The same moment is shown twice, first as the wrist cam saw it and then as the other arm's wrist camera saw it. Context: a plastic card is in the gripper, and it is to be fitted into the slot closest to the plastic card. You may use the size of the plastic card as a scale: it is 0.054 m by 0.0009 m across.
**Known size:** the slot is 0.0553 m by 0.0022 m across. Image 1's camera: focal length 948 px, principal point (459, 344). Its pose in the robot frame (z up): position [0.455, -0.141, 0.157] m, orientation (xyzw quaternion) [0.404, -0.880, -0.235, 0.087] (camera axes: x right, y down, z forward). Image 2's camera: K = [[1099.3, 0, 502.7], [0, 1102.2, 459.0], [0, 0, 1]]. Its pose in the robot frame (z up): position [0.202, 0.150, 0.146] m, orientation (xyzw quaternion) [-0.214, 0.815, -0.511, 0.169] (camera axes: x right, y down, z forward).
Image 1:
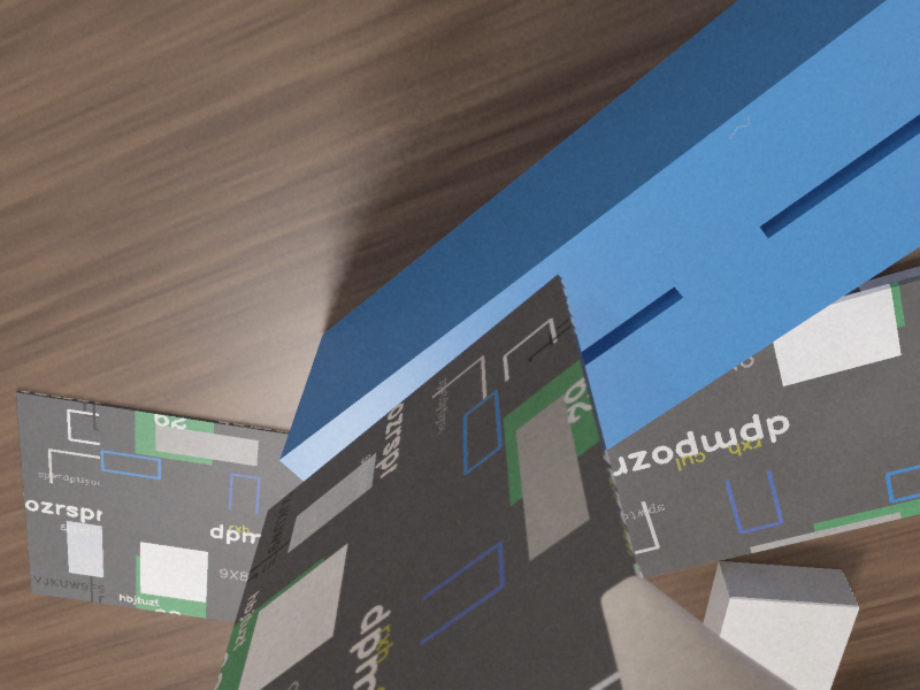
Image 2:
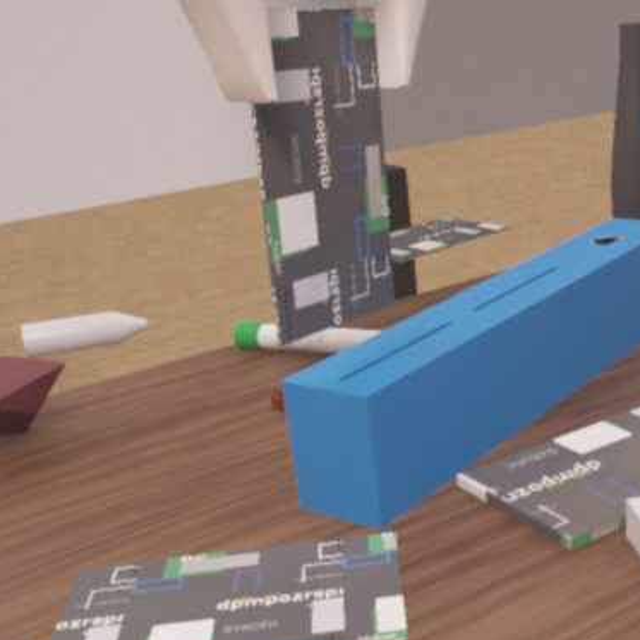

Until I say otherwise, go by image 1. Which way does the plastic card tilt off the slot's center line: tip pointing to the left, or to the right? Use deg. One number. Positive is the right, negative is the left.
-2

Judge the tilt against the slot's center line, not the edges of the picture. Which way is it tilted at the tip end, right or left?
left

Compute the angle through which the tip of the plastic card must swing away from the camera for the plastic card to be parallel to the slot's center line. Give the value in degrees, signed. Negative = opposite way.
-3

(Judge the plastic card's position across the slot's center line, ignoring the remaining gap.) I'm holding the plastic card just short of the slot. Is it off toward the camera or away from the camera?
It's off toward the camera.

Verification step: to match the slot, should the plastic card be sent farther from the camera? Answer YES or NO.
YES

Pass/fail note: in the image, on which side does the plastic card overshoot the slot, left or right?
Left

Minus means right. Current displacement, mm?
16.1 mm

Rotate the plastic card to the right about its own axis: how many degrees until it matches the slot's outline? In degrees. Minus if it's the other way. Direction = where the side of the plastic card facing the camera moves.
1
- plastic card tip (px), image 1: (406, 401)
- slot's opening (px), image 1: (521, 402)
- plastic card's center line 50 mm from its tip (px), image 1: (378, 685)
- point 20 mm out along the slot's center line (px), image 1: (524, 487)
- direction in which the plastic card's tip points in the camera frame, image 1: [0.00, -0.45, 0.89]
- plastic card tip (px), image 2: (340, 323)
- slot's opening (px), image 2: (399, 349)
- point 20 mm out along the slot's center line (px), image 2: (392, 284)
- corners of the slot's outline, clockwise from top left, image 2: (338, 379), (447, 322), (453, 323), (344, 380)
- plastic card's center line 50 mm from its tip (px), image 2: (324, 148)
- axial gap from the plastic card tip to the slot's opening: 8.8 mm
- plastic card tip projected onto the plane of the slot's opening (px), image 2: (343, 352)
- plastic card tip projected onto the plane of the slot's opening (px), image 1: (411, 368)

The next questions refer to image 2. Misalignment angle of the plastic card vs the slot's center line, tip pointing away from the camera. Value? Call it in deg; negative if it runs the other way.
-3

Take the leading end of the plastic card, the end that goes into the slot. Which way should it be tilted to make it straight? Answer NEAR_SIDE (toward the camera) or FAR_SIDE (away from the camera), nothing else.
FAR_SIDE
